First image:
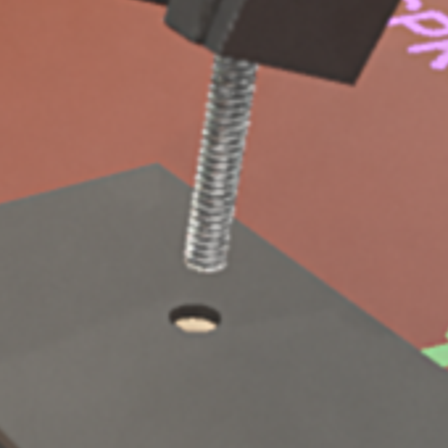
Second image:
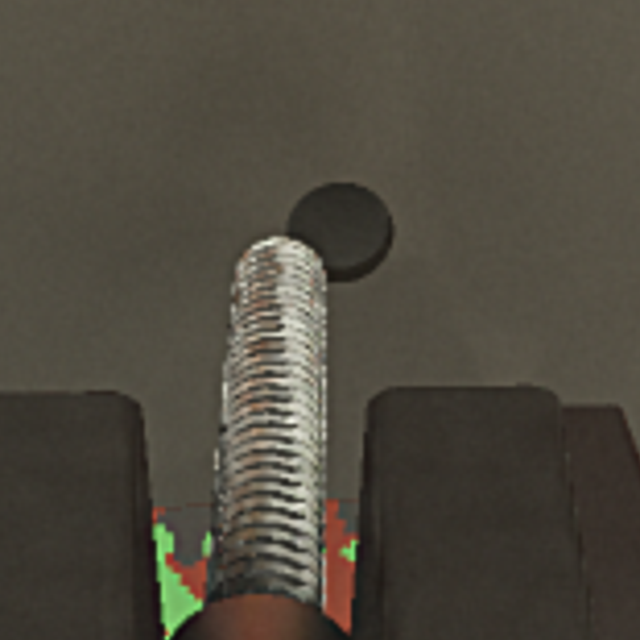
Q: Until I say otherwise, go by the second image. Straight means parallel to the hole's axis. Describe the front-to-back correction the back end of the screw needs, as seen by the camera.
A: Leaning toward the camera

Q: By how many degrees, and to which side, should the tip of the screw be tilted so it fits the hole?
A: 2.7° to the left

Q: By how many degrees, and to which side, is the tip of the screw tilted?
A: 2.7° to the right

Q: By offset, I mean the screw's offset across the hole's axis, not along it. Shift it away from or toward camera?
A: Away

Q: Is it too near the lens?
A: Yes

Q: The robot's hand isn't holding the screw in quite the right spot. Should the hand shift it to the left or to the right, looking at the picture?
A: It should shift it to the right.

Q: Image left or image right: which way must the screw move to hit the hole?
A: Image right

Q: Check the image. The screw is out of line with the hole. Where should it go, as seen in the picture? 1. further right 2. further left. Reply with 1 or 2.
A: 1
